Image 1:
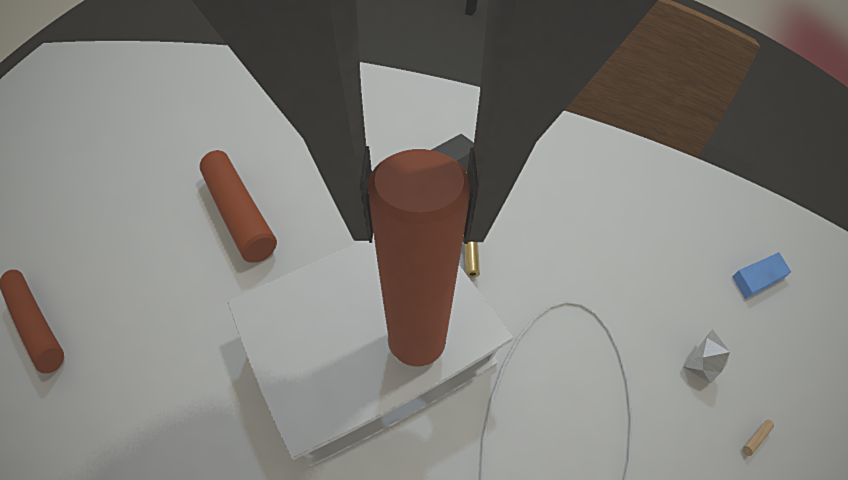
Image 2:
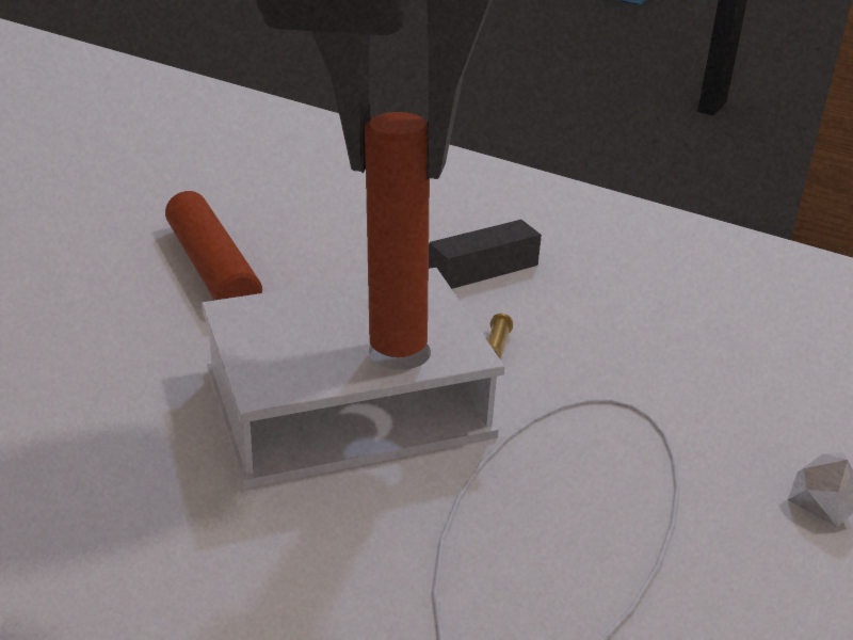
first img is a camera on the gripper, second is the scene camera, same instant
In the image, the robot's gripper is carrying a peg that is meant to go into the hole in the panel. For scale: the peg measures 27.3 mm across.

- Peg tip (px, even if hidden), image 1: [417, 341]
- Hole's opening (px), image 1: [416, 339]
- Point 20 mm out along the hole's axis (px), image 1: [418, 322]
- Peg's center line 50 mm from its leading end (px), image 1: [417, 291]
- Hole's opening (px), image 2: [399, 351]
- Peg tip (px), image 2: [398, 343]
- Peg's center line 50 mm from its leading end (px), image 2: [398, 250]
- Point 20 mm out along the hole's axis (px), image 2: [401, 316]
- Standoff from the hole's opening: 7.4 mm
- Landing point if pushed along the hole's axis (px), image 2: [398, 356]
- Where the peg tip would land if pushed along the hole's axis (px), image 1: [416, 346]

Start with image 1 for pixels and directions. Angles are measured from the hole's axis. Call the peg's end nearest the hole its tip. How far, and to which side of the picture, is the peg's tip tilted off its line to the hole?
2° to the right

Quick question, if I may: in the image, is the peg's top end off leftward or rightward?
It is off 2° leftward.

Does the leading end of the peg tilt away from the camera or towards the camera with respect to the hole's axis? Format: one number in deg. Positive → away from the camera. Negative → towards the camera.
0

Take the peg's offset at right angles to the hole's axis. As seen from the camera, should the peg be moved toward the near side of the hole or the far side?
far

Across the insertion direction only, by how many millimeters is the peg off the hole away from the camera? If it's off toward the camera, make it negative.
-4.2 mm

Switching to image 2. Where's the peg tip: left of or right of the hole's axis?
Left

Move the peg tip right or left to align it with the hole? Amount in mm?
Right, 0.8 mm
